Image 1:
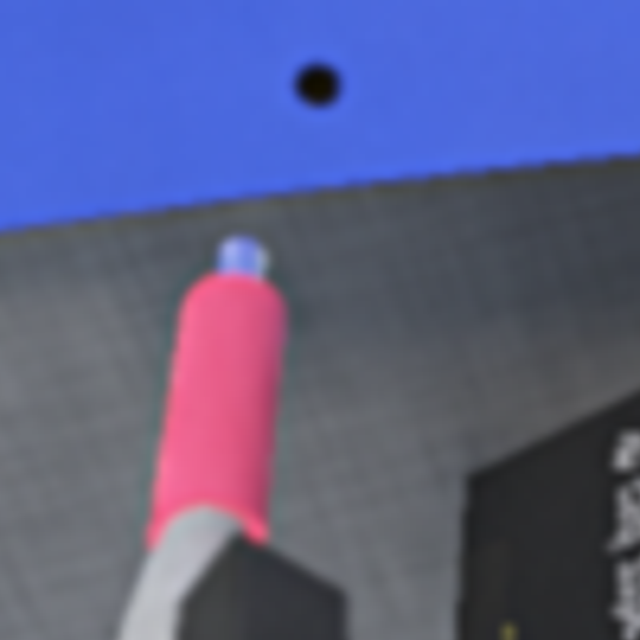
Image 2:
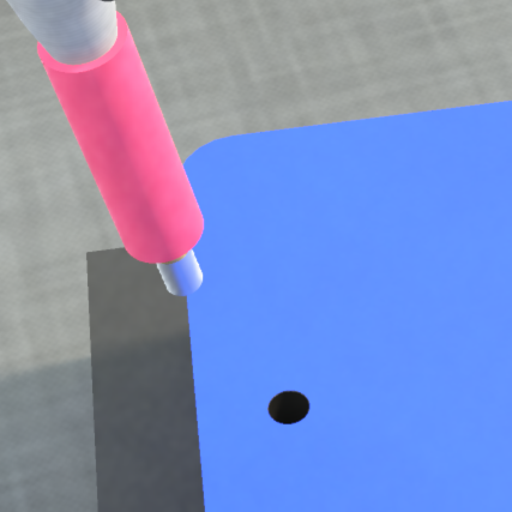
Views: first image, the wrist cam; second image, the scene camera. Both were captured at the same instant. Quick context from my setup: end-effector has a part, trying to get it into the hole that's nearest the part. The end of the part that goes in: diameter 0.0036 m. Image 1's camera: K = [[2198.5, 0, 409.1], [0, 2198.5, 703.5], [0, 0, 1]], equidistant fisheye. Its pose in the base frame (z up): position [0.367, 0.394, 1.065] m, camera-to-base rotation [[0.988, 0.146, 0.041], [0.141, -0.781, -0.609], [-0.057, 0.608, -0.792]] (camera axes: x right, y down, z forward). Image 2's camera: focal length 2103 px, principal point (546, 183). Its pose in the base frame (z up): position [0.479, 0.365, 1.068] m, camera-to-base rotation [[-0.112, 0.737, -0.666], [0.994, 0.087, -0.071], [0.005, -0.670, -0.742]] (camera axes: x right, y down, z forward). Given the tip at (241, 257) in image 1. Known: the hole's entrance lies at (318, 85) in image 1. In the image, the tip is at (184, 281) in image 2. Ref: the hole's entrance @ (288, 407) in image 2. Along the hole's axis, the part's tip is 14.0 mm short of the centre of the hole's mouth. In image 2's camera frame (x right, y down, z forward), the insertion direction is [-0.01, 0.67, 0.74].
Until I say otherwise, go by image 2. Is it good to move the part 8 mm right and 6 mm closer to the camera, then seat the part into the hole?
No. Tilt the part's rear end 7 degrees right, pivoting on its tip. Then make that move, and push it straight in.
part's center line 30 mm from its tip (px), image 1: (212, 501)
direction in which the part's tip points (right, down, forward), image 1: [0.01, -0.70, 0.71]
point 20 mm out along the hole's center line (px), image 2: (270, 278)
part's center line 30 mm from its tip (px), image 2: (96, 72)
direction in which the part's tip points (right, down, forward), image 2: [0.11, 0.62, 0.77]
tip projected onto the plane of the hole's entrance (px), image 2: (201, 370)
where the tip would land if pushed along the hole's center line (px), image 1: (262, 184)

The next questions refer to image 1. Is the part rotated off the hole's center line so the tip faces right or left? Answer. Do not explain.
left

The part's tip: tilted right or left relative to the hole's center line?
left

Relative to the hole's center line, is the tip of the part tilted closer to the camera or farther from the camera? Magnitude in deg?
closer, 6 degrees

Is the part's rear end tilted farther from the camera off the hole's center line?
yes
